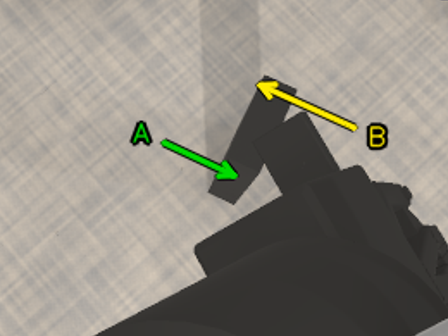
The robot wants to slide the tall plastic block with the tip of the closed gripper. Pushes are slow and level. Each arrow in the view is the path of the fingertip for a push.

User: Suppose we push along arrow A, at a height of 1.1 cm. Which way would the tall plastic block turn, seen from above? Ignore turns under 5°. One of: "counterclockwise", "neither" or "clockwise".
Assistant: counterclockwise
